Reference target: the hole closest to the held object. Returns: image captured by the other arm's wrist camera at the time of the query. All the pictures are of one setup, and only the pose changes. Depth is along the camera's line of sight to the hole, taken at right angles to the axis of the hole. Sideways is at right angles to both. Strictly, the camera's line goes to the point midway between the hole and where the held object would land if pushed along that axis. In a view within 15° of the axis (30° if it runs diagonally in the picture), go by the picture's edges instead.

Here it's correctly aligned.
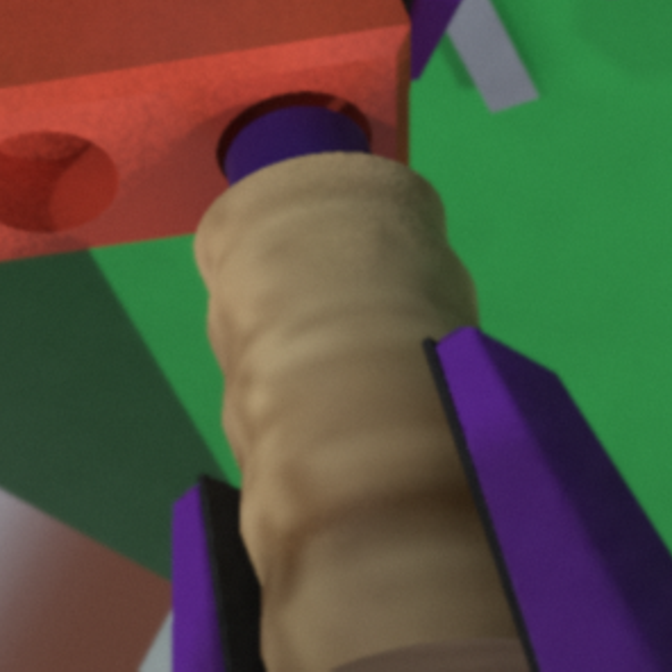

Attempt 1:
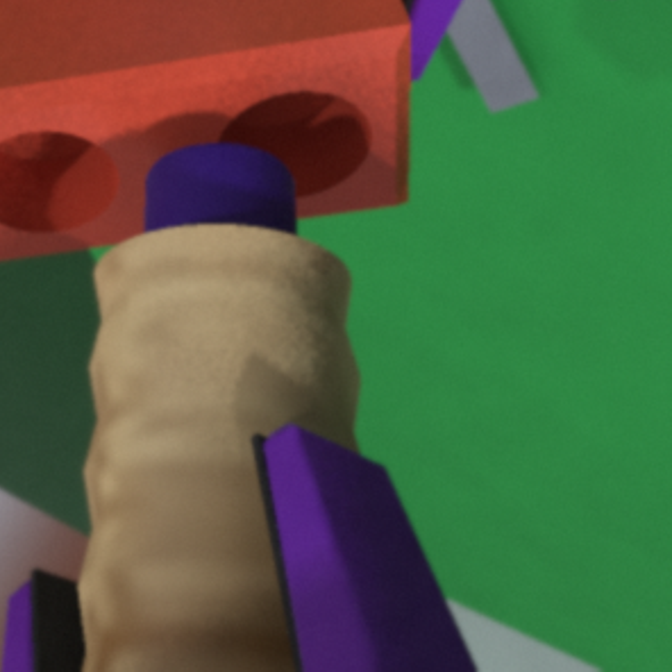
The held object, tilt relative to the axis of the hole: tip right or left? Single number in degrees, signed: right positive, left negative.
9.4
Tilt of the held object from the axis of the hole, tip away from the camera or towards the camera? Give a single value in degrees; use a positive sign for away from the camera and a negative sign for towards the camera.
-11.7
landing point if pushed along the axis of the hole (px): (211, 140)
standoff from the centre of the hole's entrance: 5 mm

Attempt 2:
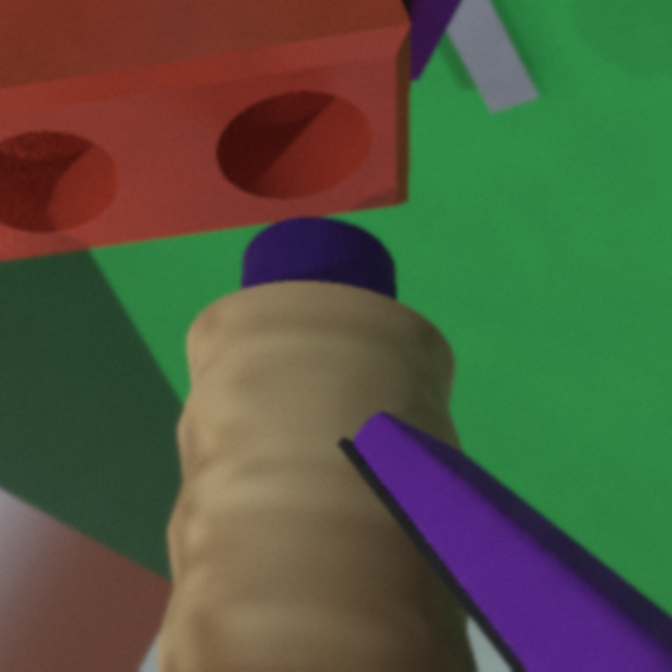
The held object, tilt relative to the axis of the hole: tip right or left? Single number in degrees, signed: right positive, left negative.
12.2
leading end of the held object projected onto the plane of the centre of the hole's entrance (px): (294, 176)
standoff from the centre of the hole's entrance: 11 mm

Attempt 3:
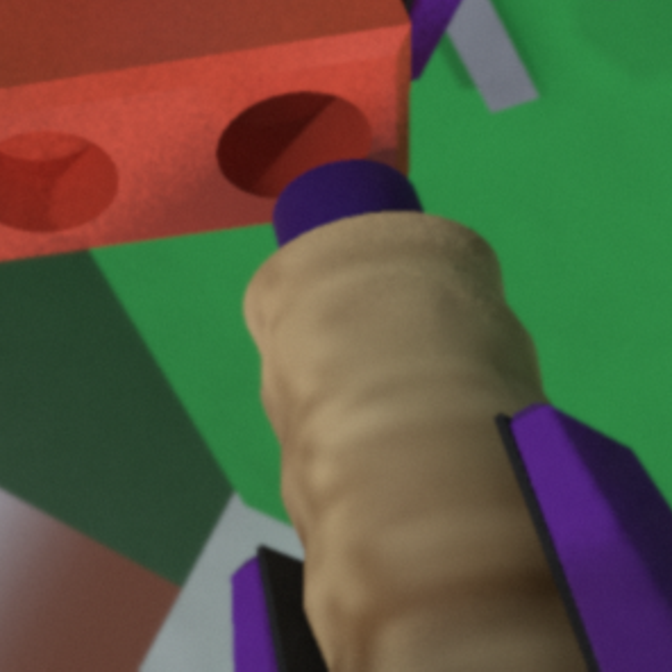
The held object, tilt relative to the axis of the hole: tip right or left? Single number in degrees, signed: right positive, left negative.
-0.4
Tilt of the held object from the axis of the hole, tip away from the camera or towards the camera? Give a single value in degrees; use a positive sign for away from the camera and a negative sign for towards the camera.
0.2
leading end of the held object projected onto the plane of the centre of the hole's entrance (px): (330, 164)
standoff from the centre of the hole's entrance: 5 mm

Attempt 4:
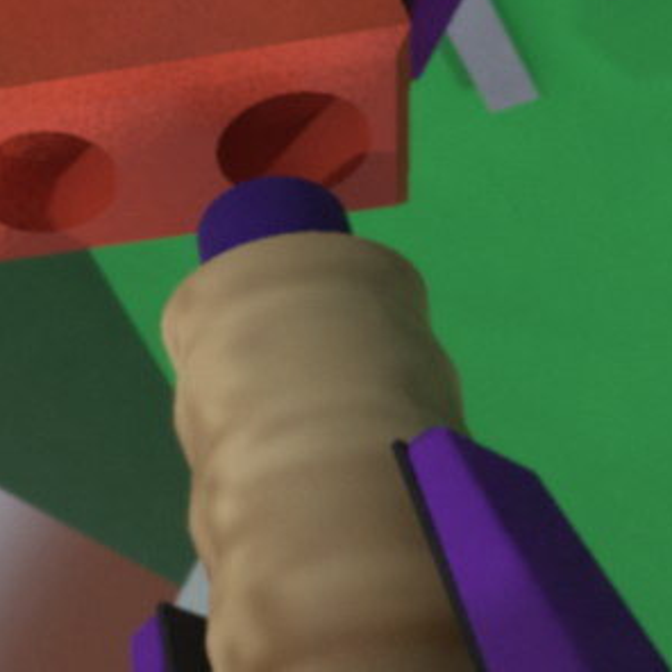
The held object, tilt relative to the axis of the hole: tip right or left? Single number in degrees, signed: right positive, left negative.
-0.7
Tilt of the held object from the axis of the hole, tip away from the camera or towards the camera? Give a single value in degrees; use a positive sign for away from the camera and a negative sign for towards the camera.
0.5
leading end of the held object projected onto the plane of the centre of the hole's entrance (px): (252, 150)
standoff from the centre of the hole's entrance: 9 mm

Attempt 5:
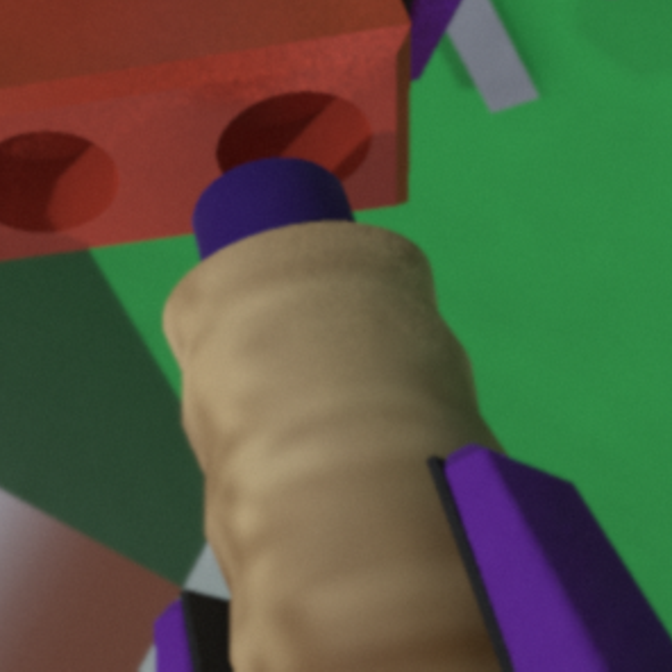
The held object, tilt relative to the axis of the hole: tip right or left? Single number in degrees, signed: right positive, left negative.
-2.9
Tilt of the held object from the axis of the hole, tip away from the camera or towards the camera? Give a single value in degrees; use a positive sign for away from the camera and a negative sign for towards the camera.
-4.1
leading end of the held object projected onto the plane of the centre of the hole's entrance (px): (247, 125)
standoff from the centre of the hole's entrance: 10 mm

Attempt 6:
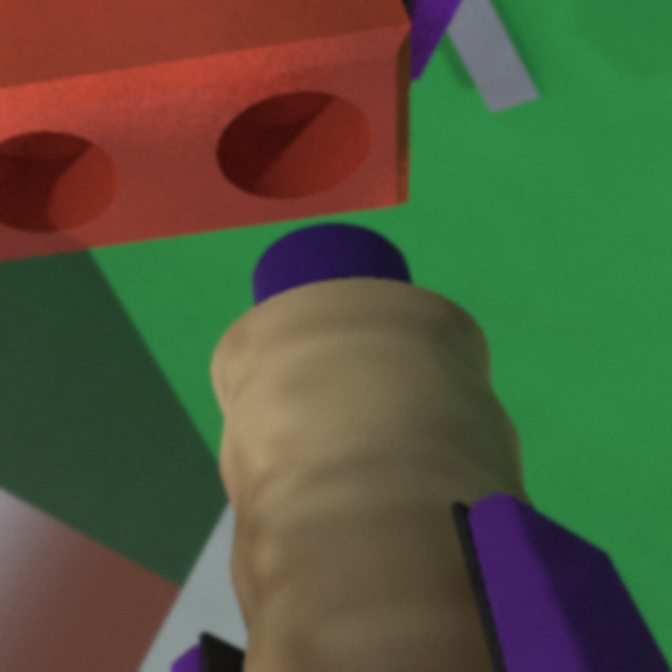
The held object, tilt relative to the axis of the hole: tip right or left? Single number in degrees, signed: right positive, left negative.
2.7
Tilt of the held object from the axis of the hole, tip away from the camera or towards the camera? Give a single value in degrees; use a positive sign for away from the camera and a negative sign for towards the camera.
4.9
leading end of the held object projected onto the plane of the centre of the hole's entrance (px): (297, 162)
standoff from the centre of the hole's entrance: 13 mm

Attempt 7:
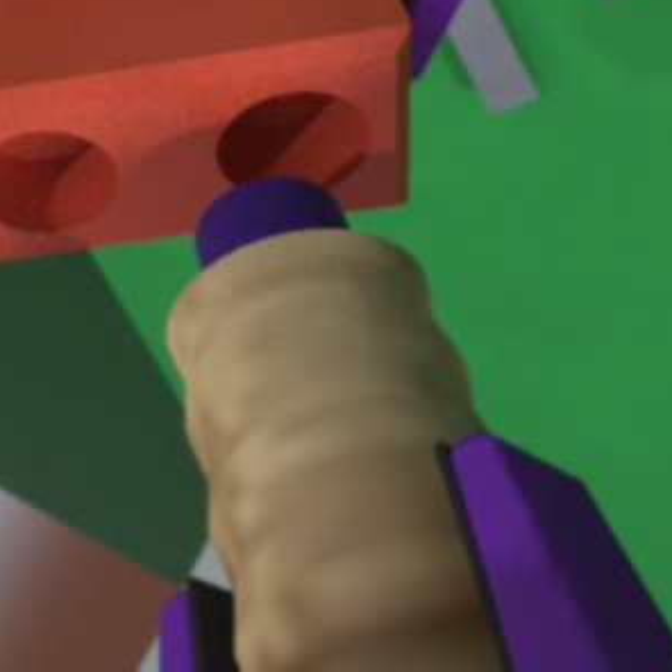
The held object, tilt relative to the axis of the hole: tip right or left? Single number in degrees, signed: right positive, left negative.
-4.1
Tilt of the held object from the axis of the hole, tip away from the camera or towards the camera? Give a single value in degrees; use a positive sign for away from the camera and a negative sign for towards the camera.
0.7
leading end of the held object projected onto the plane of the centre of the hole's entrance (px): (249, 152)
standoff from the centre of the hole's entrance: 9 mm
